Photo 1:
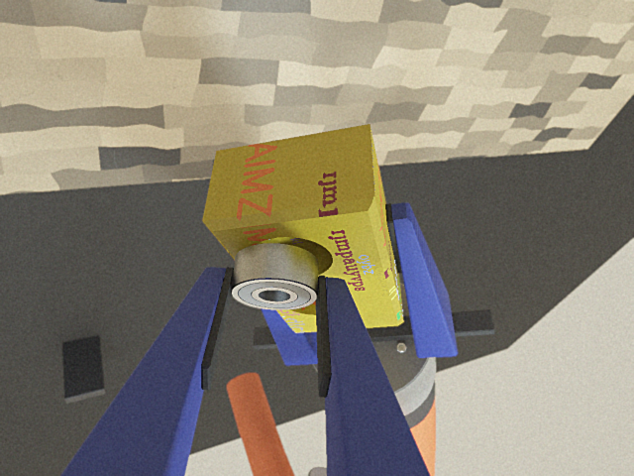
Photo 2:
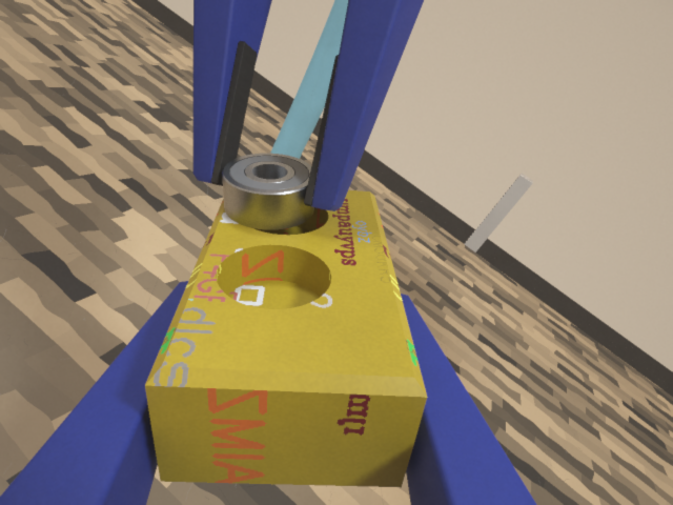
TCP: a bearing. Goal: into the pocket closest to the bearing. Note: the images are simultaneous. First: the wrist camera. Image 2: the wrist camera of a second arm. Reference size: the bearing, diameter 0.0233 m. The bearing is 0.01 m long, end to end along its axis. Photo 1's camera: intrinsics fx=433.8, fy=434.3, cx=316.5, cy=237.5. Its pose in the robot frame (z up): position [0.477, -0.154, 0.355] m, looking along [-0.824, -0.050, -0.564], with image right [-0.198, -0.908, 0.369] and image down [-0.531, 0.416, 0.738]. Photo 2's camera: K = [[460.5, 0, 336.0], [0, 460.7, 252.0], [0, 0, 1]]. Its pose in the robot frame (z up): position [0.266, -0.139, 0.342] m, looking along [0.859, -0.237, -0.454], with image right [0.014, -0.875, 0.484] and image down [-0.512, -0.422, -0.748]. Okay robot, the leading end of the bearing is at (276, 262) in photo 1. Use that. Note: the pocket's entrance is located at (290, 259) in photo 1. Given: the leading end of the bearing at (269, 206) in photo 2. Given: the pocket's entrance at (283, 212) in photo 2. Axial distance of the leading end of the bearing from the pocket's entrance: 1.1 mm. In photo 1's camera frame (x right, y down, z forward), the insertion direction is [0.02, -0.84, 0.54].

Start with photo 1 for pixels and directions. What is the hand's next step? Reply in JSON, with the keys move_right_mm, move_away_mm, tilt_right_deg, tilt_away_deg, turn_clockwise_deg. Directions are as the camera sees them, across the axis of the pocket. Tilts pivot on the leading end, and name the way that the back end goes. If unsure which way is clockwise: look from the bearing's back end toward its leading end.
{"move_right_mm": 3.8, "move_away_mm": -0.2, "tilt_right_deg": -1, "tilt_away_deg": -4, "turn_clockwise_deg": 0}
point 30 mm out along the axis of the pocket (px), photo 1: (284, 366)
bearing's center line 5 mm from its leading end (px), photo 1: (275, 279)
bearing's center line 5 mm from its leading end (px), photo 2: (269, 189)
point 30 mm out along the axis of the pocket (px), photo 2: (288, 94)
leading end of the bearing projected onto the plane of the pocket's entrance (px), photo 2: (269, 209)
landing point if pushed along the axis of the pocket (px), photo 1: (277, 259)
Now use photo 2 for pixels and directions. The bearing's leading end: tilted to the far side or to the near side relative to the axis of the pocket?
far side
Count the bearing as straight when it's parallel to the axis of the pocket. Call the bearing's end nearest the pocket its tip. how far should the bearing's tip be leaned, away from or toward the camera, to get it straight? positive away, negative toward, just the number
-4°
